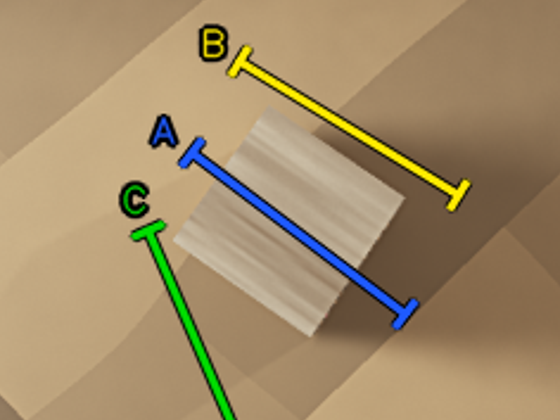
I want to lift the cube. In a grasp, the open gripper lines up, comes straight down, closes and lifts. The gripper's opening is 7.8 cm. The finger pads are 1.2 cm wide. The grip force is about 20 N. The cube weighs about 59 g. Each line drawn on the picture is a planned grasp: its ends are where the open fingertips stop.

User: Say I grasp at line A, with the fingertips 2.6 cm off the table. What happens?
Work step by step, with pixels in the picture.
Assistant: Open fingertips: (191, 152) and (405, 314)
Way in: clear.
The fingers overlap it by 2.0 cm from their tips.
Width at the pads: 4.6 cm
Once gripped, the pads press on it head-on.
Weight: about 59 g
Center of mass: (291, 225), 0.1 cm horizontally from the middle of where it's gripped
The pads can hold that.
Answer: It's held firmly, and lifts cleanly.
